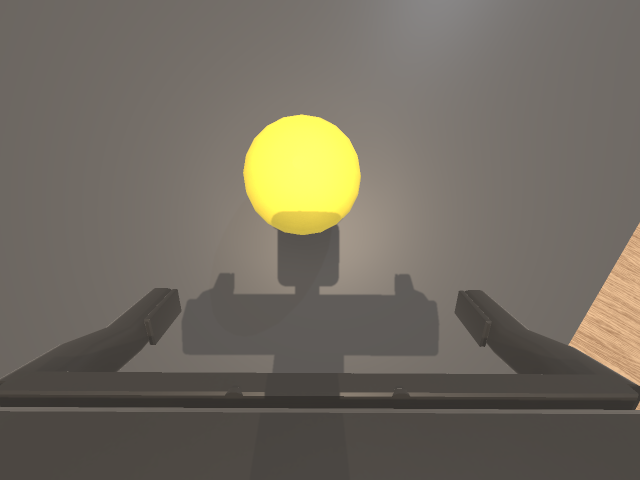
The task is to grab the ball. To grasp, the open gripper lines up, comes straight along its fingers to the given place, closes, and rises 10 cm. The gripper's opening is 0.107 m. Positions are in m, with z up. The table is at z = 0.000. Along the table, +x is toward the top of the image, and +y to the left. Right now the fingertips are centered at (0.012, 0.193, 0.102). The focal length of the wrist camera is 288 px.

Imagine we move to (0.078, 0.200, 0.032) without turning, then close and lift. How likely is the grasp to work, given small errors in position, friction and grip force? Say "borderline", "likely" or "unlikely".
likely

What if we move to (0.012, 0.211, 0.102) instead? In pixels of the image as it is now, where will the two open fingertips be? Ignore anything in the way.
(132, 299) and (409, 301)

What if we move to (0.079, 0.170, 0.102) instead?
(239, 126) and (515, 129)

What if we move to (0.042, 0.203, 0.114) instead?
(131, 221) and (443, 223)
